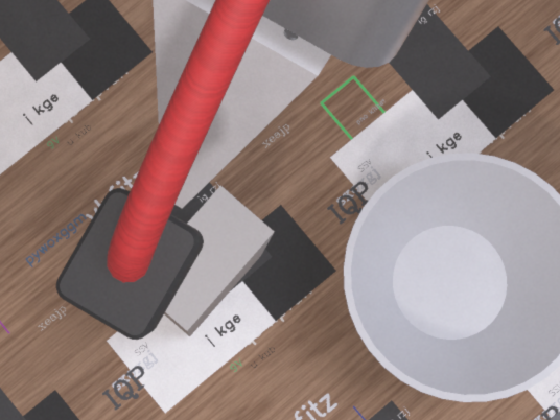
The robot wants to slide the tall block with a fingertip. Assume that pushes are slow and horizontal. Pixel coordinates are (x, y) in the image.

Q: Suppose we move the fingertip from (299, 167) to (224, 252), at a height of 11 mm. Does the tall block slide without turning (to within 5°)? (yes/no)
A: yes
